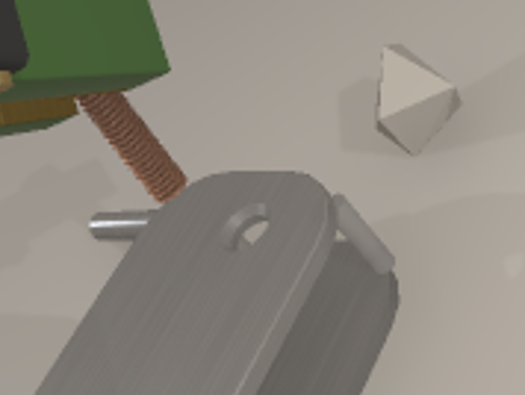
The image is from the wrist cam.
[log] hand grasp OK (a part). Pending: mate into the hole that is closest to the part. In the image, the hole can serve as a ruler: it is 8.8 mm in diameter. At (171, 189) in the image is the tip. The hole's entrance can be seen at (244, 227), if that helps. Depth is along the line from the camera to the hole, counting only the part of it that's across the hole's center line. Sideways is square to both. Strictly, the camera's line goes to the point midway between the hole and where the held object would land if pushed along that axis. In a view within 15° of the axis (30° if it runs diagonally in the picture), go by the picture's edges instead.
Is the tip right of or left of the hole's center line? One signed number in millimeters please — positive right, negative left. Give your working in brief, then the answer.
Tip at (171, 189), hole at (244, 227)
Gap along the axis ≈ 14.6 mm
Pushed straight in, it lands at (216, 236)
Its miss has a component of 27.1 px left
Scale that way ≈ 4.97 px/mm
Offset = 27.1 / 4.97 = 5.5 mm
Answer: -5.5
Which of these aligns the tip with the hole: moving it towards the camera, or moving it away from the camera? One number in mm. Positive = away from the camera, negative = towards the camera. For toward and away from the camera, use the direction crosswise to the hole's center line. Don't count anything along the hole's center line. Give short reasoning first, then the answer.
Tip at (171, 189), hole at (244, 227)
Gap along the axis ≈ 14.6 mm
Pushed straight in, it lands at (216, 236)
Its miss has a component of 12.5 px away from the camera
Scale that way ≈ 2.75 px/mm
Offset = 12.5 / 2.75 = 4.5 mm
Answer: -4.5
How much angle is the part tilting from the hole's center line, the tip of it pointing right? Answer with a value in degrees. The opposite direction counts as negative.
-4
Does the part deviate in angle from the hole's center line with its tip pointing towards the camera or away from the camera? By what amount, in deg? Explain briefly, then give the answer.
Tip at (171, 189)
20 mm back along its center line: (109, 110)
If it were straight, that would be at (105, 117)
The difference has a component of 3.2 px away from the camera
At about 1.97 px/mm, that's 3.2 / 1.97 = 1.6 mm
Its upper end leans asin(1.6 / 20) = 5° that way, so its tip points towards the camera
Answer: 5 degrees towards
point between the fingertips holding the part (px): (92, 64)
